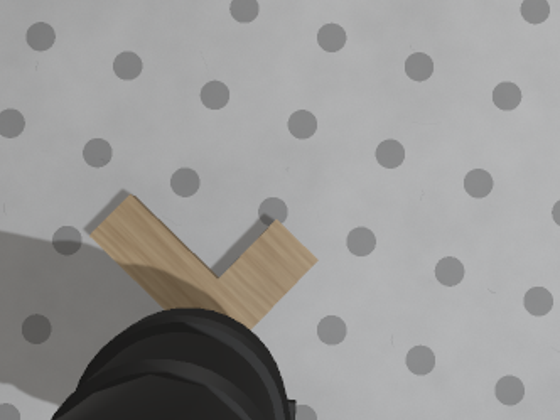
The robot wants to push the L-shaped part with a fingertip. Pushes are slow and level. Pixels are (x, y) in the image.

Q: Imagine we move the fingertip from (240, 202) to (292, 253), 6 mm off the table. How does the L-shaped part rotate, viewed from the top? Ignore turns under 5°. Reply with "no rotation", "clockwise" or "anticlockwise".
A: clockwise
